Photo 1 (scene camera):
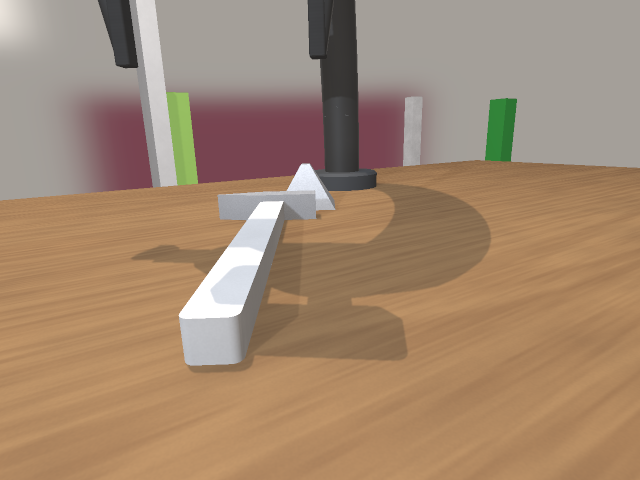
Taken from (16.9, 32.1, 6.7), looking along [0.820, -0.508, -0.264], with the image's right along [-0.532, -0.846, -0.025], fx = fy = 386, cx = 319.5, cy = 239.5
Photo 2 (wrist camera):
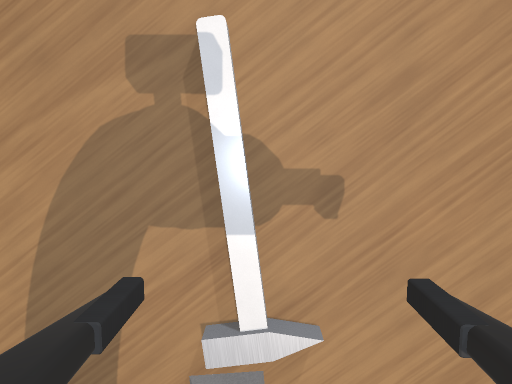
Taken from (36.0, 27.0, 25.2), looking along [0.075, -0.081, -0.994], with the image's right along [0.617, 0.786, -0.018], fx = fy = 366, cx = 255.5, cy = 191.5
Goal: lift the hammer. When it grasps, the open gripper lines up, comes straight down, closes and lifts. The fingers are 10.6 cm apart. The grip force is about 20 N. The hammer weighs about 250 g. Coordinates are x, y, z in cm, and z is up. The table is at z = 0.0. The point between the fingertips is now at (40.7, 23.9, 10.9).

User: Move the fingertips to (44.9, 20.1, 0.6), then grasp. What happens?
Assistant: It's held firmly, and lifts cleanly.

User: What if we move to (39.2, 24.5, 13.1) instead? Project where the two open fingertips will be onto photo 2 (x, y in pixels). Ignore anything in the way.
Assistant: (108, 271) and (419, 273)

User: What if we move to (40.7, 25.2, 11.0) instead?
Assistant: (167, 271) and (434, 272)

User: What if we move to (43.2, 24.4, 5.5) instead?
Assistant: (210, 282) and (401, 283)

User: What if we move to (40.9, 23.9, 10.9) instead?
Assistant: (147, 292) and (409, 294)

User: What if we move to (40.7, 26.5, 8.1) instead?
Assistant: (203, 236) and (427, 236)
